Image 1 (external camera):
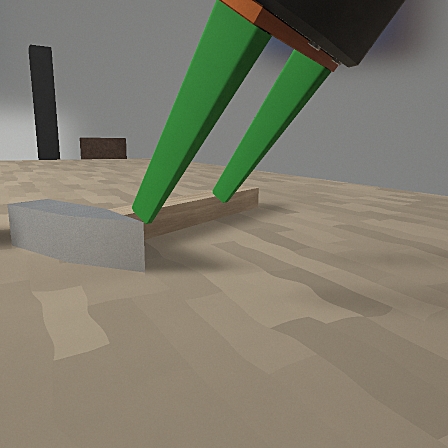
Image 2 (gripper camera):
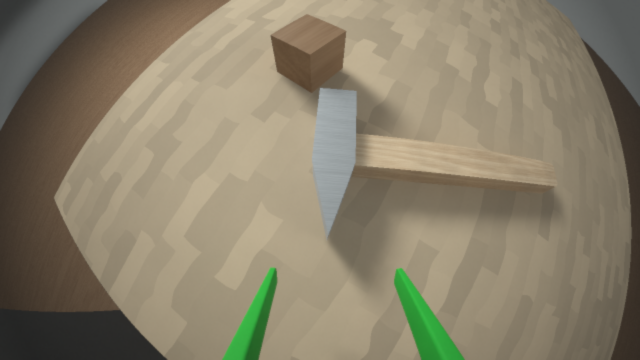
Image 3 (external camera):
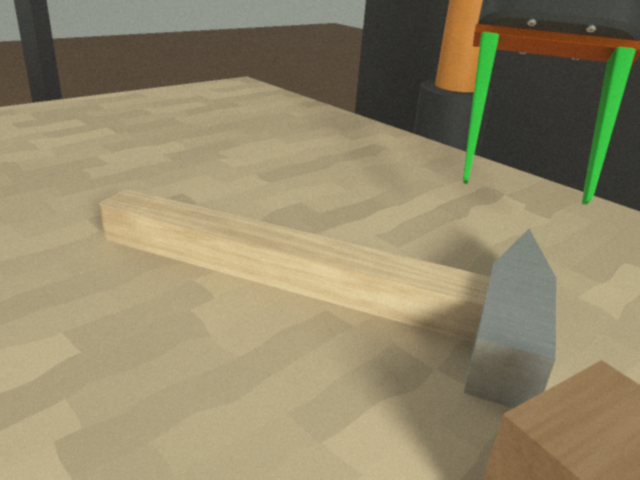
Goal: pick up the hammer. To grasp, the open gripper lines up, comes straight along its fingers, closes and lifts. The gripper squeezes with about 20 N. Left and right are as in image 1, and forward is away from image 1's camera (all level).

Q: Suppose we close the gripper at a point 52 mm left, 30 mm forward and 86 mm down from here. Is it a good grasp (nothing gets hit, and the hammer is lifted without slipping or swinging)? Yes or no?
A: No
